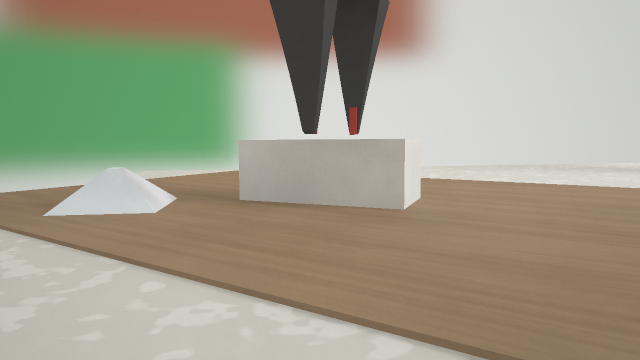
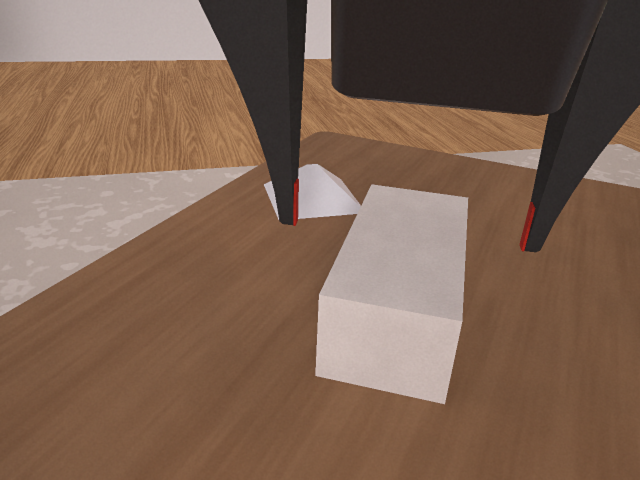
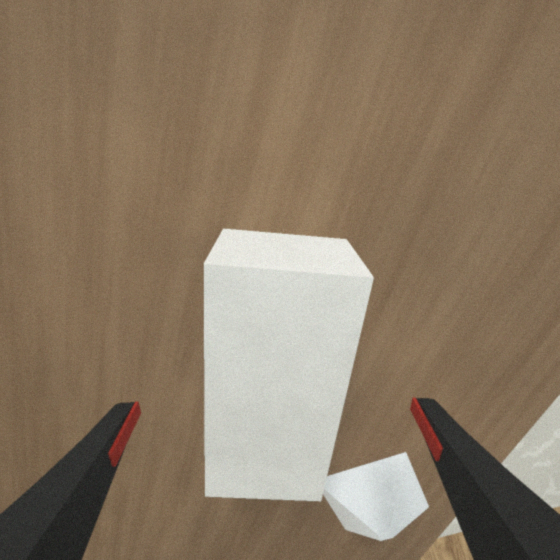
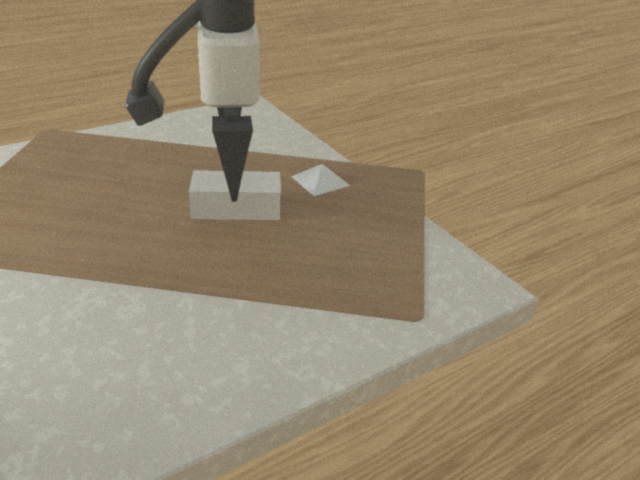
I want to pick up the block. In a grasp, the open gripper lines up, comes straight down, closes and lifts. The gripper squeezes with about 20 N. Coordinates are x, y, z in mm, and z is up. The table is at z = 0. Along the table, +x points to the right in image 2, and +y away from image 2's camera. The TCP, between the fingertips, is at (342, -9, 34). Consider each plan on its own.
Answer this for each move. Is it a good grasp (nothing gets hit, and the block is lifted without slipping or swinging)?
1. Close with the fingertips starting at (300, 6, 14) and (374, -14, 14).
Yes
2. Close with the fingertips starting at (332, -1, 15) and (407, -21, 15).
No
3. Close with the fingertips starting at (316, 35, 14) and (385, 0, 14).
Yes
